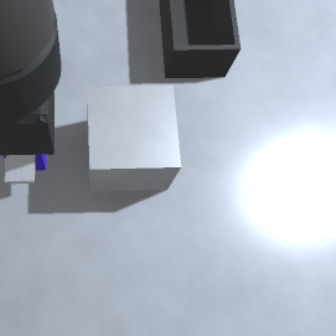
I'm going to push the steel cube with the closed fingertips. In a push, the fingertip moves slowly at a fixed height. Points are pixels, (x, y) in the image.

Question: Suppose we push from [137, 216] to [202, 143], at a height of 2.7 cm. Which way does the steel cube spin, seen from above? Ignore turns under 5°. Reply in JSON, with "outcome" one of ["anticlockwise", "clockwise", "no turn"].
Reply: {"outcome": "anticlockwise"}
